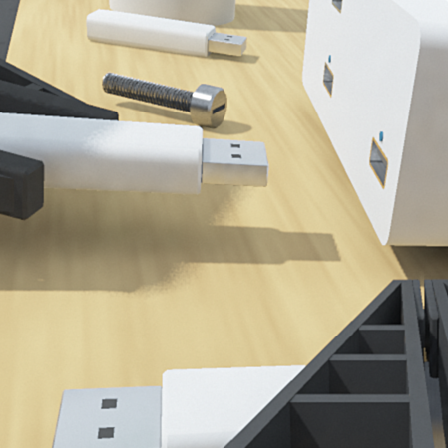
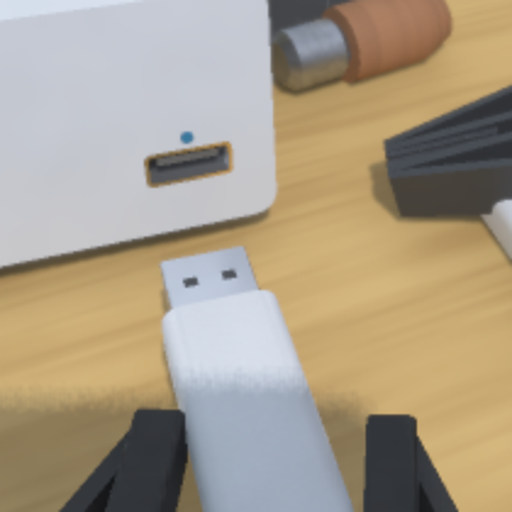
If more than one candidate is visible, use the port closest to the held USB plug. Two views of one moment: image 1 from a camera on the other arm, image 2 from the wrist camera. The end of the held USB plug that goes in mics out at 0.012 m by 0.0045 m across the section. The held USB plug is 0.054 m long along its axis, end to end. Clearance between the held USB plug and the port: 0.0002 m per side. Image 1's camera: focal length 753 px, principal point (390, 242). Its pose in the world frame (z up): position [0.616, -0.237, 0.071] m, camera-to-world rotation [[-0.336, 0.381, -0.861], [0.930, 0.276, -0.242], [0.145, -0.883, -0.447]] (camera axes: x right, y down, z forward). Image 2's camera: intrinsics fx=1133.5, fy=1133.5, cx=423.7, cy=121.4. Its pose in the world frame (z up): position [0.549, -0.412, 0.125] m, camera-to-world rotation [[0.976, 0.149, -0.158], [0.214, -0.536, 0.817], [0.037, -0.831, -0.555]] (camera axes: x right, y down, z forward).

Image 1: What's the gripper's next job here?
Shift the held USB plug 1.3 mm up in the image and 3.4 mm toward the camera. Then push it straight in.
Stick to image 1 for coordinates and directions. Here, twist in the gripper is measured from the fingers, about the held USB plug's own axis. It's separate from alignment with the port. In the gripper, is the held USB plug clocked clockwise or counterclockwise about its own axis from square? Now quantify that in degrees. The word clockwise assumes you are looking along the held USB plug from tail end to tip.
counterclockwise, 1 degree
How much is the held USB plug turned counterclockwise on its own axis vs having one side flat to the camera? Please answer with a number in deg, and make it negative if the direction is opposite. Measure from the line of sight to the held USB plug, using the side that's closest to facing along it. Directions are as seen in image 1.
-22
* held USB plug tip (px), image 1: (266, 164)
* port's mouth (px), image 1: (378, 162)
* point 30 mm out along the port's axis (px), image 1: (220, 155)
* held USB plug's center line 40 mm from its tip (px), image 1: (37, 150)
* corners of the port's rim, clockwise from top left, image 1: (373, 139), (388, 162), (384, 187), (369, 162)
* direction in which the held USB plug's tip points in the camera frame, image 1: [0.97, 0.03, 0.26]
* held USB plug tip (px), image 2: (203, 264)
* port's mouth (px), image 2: (189, 164)
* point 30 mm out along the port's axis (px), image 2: (235, 287)
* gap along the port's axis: 21.2 mm
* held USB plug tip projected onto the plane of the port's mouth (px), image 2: (173, 180)
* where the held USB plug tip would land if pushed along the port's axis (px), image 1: (373, 168)
